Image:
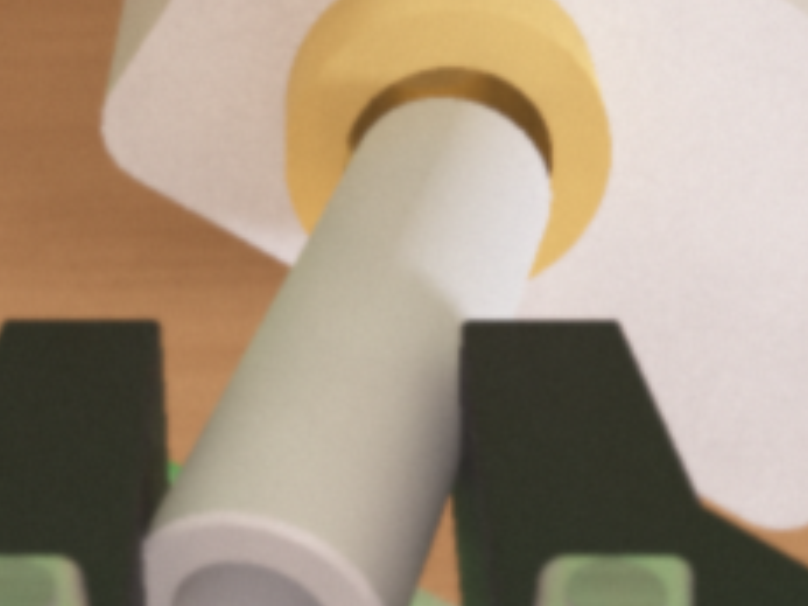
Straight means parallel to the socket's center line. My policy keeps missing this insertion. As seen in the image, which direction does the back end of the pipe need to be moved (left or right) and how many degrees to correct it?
Right, 15 degrees
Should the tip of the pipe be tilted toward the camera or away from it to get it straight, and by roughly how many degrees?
Toward the camera, 3°
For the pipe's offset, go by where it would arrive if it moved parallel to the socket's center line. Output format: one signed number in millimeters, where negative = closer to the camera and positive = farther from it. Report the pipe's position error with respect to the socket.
1.1
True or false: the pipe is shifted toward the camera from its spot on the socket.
False
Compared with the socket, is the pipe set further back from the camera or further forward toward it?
Further back
